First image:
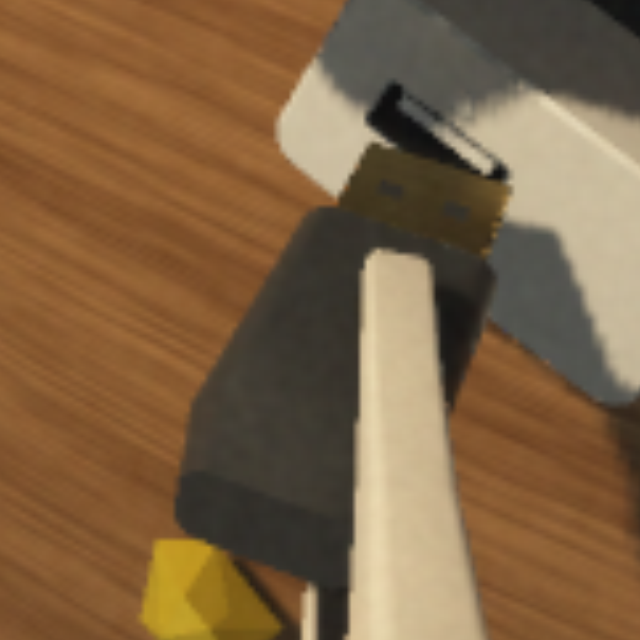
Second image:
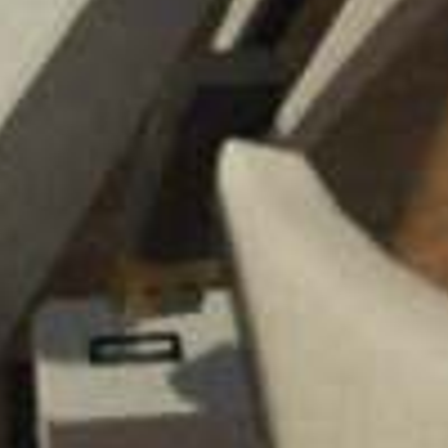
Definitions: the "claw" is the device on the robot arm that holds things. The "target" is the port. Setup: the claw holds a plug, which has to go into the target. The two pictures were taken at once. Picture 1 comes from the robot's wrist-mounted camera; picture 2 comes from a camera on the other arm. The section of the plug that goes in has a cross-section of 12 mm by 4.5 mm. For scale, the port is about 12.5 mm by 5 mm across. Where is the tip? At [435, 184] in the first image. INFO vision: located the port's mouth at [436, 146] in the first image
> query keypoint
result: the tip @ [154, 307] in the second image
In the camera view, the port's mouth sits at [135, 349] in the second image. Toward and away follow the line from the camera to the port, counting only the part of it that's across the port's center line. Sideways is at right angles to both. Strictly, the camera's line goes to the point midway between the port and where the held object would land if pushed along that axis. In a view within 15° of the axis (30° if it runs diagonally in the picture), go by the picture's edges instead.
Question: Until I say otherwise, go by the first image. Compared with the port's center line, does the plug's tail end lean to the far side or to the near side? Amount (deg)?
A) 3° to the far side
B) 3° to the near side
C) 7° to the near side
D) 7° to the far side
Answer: B

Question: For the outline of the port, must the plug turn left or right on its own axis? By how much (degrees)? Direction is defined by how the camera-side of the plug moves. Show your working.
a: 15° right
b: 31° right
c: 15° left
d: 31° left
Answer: Across its tip, its midline runs from [365, 160] to [507, 207]
Matched to the port, that would run from [371, 145] to [499, 222]
So it's rolled about 15° left
Answer: a

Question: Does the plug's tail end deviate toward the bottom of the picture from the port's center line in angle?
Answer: yes

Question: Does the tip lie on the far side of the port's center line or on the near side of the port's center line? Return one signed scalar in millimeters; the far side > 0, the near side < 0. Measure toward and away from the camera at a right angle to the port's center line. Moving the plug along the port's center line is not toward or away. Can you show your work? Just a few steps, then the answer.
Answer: The first image: tip at [435, 184], port at [436, 146]
The second image: tip at [154, 307], port at [135, 349]
Let g be the gap along the axis, d the offset away from the first image's camera, and s the offset downward in the first image
s ≈ 2.2 mm
In the first image it looks 2.2 mm out along the axis: 0.59 g + 0.8 d - 0.01 s = 2.2
In the second image it looks 5.6 mm out along the axis: 0.66 g - 0.75 d - 0.02 s = 5.6
Solving: g = 6.4 mm, d = -1.9 mm
Answer: -1.9
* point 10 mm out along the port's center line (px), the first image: [381, 197]
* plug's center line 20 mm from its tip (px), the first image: [363, 334]
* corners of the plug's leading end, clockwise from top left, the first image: [370, 138], [513, 185], [500, 229], [359, 182]
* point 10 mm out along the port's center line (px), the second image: [137, 298]
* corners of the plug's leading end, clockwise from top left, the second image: [106, 300], [187, 290], [201, 314], [119, 324]
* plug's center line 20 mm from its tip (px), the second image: [193, 195]
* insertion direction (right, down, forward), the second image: [-0.01, 0.67, 0.74]
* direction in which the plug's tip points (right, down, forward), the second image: [-0.21, 0.69, 0.69]
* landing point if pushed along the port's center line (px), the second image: [152, 339]
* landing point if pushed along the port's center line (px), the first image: [468, 151]

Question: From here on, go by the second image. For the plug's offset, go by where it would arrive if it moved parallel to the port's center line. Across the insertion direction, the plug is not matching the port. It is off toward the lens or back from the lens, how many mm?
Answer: Back from the lens, 1.9 mm.

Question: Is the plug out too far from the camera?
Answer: Yes
